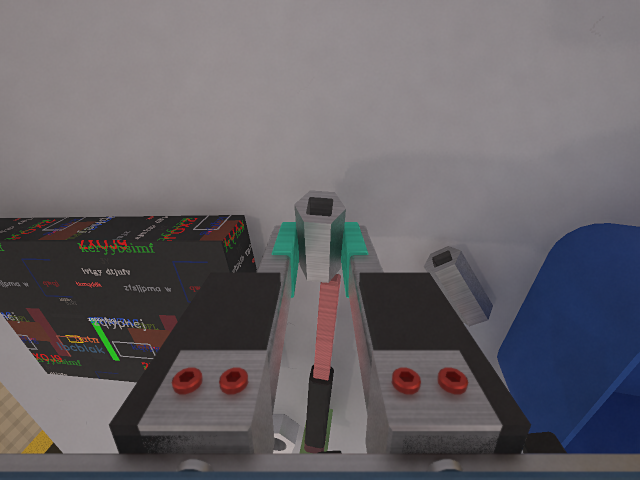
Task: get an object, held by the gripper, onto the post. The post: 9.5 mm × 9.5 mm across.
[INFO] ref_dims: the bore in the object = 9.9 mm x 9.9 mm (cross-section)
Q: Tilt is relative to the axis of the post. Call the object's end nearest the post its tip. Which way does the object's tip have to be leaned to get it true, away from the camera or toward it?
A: Toward

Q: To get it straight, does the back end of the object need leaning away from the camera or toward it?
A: Away from the camera

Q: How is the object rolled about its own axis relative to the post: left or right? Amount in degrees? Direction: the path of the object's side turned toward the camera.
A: right, 4°

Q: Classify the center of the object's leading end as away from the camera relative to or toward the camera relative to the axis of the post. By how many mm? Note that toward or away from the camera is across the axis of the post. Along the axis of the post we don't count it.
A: away, 0.4 mm

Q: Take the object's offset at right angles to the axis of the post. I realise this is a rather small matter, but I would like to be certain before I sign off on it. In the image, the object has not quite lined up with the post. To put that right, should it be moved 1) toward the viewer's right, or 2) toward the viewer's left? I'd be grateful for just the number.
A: 1

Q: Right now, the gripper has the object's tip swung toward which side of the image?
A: Right

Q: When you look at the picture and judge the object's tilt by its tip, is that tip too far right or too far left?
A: The tip is too far right.
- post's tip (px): (331, 276)
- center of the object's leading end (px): (319, 266)
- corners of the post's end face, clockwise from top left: (324, 271), (339, 273), (338, 282), (322, 280)
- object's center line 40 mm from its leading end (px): (319, 209)
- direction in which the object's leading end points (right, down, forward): [0.00, 0.64, 0.77]
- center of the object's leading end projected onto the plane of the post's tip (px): (319, 275)
